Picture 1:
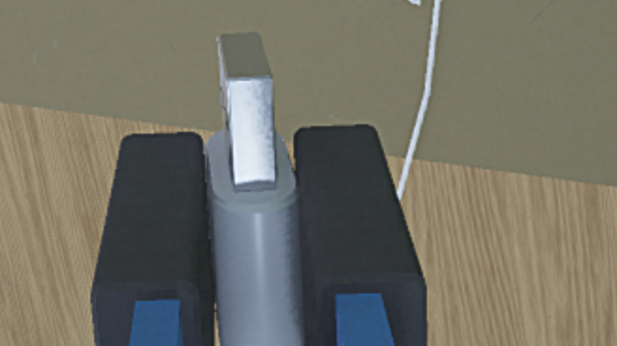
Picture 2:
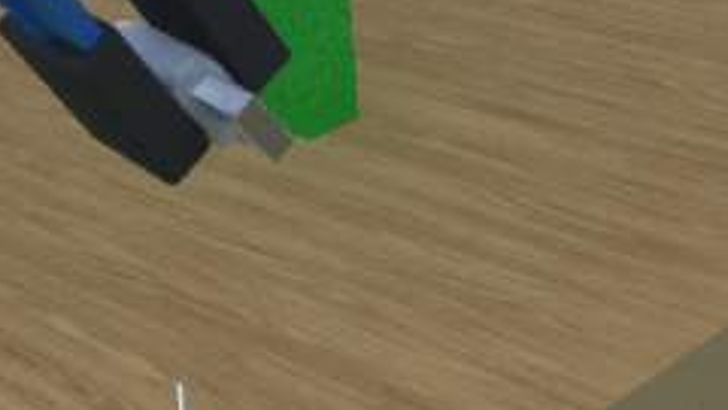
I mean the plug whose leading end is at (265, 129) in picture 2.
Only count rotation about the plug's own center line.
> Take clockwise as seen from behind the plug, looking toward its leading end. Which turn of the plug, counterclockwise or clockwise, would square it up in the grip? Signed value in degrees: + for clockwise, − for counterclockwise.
-4
